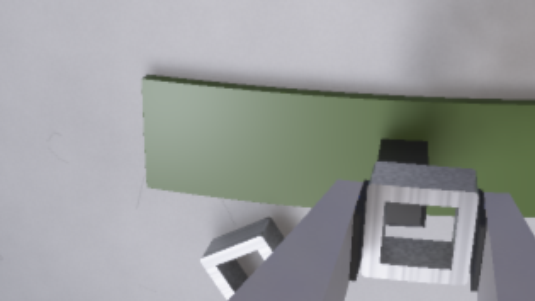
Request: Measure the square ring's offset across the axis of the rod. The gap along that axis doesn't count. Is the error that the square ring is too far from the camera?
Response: No

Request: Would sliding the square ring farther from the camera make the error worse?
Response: No

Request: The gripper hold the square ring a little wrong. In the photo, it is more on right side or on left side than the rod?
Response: Right side

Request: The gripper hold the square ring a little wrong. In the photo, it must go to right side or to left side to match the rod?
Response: Left side
